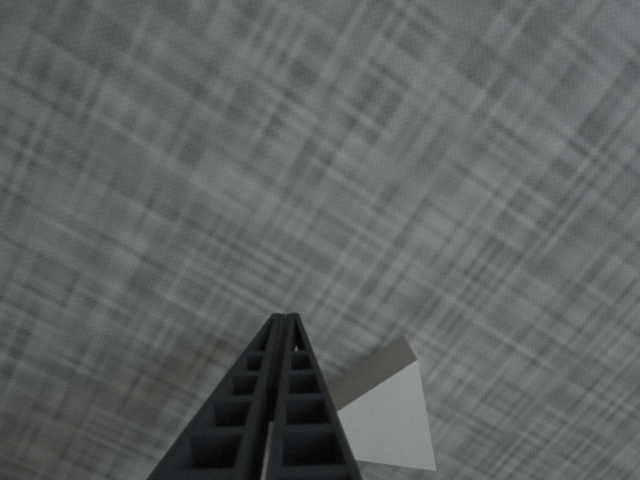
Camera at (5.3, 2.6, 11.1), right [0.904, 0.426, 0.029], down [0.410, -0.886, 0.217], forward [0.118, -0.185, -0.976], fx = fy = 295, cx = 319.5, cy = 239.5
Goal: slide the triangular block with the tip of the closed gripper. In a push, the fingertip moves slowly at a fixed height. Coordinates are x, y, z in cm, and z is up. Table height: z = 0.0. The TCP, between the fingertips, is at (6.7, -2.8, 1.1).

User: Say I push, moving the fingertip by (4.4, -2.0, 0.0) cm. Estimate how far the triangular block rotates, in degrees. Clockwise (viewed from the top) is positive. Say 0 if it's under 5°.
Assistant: 0
